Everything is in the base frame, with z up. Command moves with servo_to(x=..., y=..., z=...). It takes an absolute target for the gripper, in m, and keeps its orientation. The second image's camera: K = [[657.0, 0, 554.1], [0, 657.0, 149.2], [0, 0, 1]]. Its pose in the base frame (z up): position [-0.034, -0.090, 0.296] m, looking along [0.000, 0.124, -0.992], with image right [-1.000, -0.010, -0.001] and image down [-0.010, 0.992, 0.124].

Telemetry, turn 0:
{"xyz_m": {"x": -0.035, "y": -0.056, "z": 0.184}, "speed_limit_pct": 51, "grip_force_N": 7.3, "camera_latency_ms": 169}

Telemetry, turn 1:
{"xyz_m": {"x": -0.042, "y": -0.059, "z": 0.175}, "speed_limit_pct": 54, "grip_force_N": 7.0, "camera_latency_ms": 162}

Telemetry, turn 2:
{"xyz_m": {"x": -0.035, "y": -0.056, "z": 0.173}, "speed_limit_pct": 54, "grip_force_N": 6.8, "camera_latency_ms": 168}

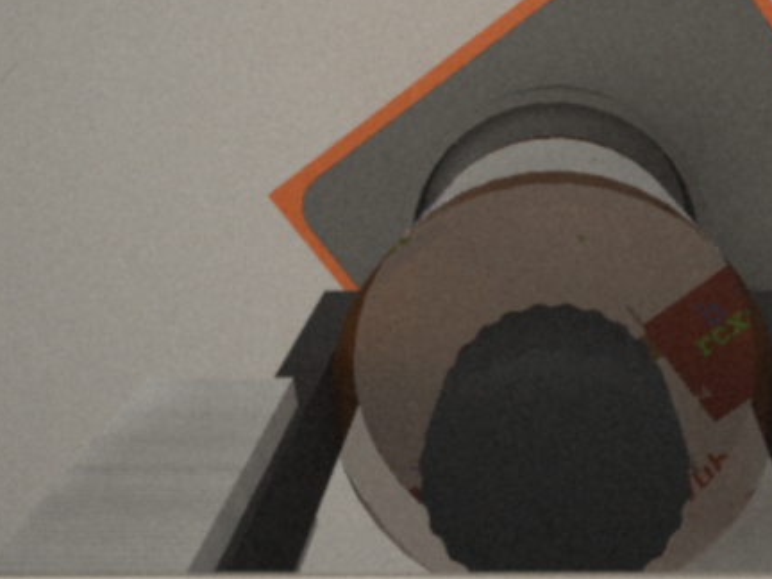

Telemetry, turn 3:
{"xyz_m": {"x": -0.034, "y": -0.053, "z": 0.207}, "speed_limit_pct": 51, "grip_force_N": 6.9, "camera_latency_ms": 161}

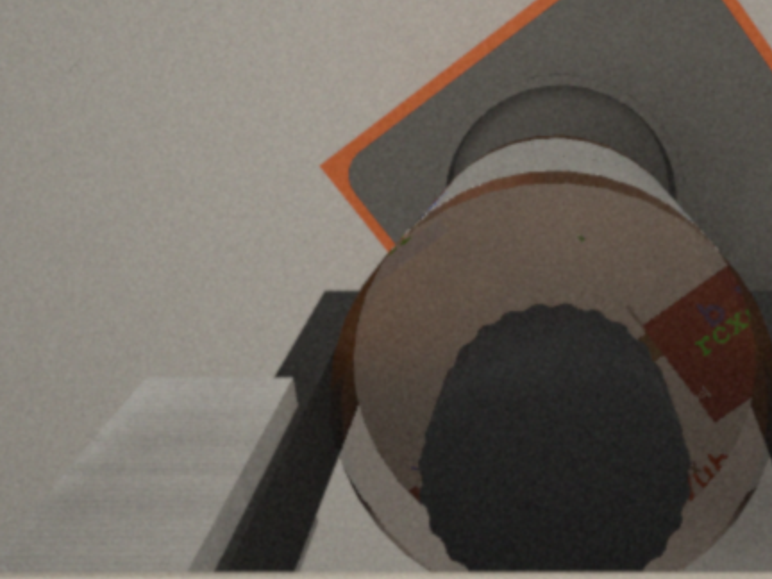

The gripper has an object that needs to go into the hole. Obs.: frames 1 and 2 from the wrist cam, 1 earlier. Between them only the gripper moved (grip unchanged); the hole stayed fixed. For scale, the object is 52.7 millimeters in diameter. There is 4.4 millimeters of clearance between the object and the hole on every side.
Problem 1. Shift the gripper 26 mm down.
servo_to(x=-0.034, y=-0.053, z=0.181)
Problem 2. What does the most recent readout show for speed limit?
51%
